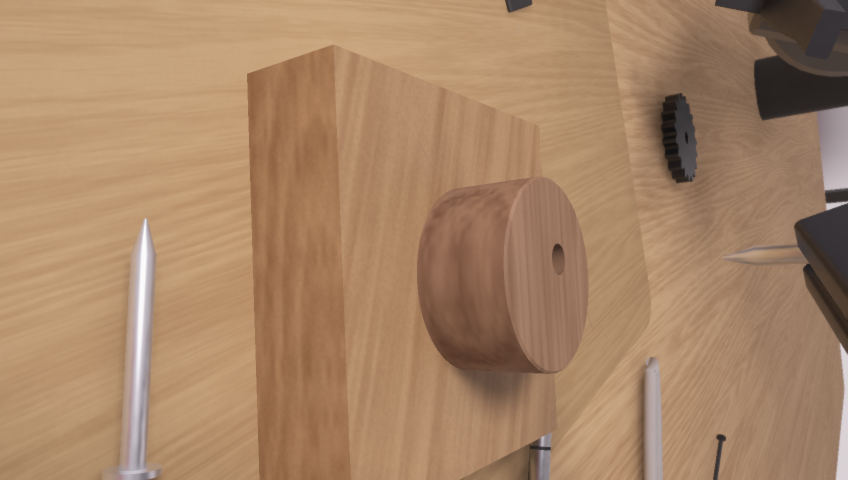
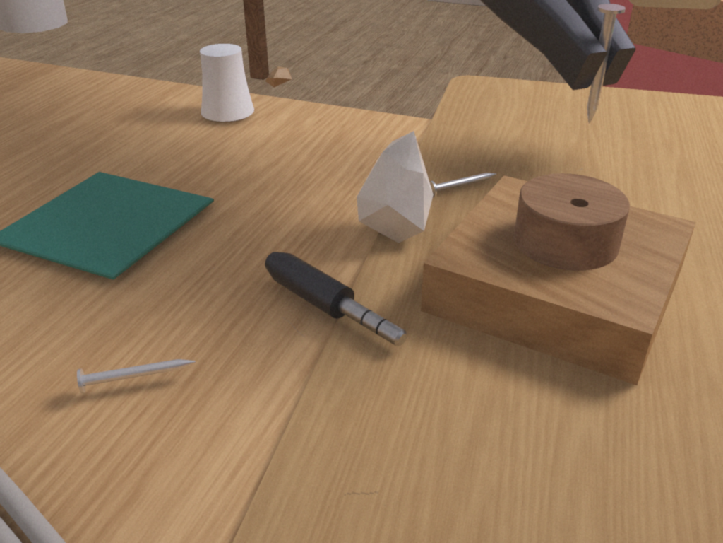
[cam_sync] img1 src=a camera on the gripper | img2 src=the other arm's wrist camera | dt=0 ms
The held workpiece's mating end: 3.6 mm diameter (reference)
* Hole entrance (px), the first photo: x=558, y=259
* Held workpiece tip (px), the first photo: x=722, y=258
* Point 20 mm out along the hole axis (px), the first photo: x=659, y=252
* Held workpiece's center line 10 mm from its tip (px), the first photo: x=786, y=254
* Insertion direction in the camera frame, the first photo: [-0.82, 0.08, 0.57]
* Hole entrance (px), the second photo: x=579, y=202
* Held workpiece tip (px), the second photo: x=589, y=123
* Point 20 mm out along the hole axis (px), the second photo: x=589, y=151
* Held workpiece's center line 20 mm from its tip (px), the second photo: x=600, y=64
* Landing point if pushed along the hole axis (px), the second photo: x=573, y=203
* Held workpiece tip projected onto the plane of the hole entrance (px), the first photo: x=561, y=267
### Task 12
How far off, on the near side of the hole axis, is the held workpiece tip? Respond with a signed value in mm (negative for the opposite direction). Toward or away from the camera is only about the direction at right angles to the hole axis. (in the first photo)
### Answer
-1.2
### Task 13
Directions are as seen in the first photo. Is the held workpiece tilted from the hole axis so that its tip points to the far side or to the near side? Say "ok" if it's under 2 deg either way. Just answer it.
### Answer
ok
